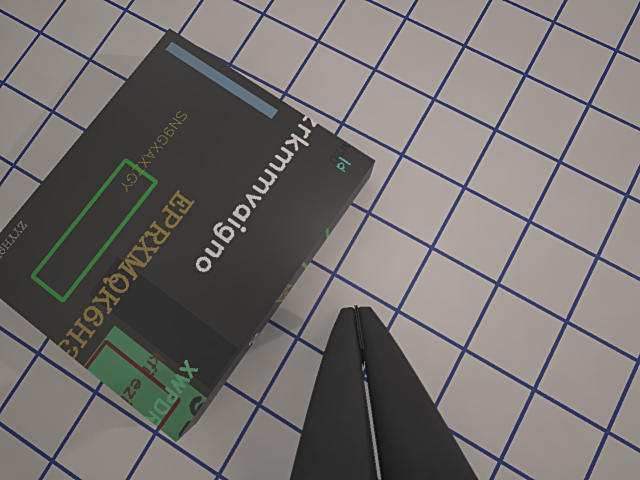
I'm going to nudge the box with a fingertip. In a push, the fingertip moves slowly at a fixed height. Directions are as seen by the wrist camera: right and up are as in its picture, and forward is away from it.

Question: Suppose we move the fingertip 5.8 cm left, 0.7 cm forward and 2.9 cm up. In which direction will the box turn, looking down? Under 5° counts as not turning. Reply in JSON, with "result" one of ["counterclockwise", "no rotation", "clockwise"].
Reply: {"result": "no rotation"}
